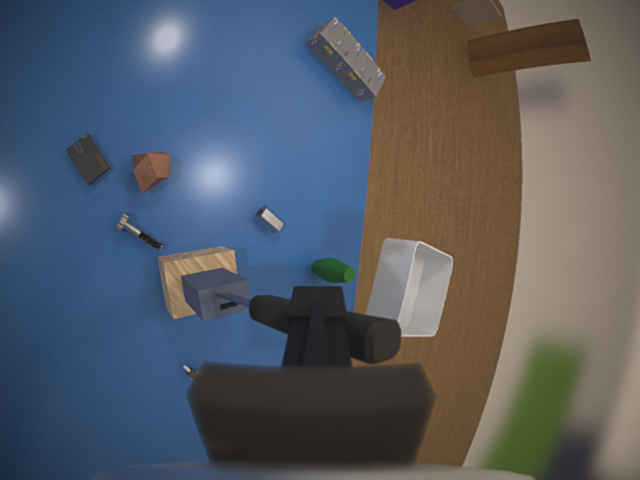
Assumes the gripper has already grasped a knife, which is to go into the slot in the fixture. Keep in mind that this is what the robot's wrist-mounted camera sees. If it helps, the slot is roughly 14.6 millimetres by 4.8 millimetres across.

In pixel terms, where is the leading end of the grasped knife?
[220, 293]
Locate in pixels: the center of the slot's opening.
[229, 305]
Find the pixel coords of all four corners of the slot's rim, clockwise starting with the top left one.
[219, 304], [237, 300], [237, 305], [220, 310]
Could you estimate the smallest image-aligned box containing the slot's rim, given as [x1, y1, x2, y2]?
[219, 300, 237, 310]
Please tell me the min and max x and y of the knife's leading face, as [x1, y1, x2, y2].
[214, 292, 226, 294]
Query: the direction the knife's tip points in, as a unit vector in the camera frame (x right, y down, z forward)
[-0.61, 0.04, 0.79]
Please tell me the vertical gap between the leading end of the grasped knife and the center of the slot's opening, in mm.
1.7 mm
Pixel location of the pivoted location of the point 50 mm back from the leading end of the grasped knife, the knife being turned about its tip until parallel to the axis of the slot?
[248, 312]
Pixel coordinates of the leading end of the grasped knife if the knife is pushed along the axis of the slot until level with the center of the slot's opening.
[219, 292]
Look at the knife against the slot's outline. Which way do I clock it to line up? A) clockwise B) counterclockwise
B
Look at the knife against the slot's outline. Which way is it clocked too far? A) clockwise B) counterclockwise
A
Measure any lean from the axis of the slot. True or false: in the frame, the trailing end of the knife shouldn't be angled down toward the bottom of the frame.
False
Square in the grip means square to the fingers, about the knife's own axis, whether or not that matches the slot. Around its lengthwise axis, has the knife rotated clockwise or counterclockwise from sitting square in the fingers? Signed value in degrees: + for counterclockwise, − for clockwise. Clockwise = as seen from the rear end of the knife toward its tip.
-13
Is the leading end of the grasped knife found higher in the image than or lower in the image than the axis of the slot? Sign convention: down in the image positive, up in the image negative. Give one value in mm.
-11.0
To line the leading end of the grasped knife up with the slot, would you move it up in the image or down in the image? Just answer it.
down
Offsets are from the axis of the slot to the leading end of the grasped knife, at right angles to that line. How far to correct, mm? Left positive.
-6.9 mm
